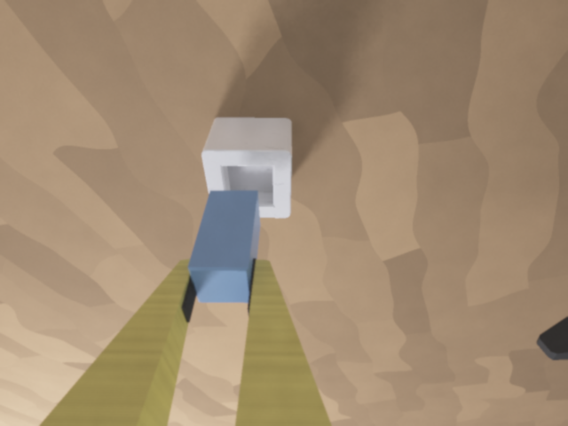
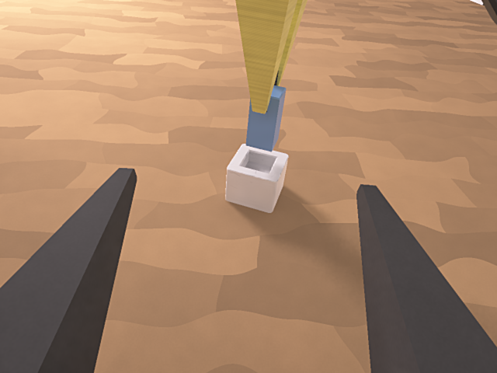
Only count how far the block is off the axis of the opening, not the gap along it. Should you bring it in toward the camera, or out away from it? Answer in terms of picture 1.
In toward the camera

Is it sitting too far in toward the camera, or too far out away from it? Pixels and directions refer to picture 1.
Too far out away from it

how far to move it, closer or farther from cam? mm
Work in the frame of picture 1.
closer, 1 mm

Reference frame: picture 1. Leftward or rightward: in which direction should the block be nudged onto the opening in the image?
Rightward

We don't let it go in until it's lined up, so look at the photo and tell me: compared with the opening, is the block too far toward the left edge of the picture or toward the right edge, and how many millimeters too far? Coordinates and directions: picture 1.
Toward the left edge, 3 mm

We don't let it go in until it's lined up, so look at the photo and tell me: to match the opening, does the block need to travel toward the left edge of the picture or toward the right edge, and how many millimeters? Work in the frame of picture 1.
Toward the right edge, 3 mm
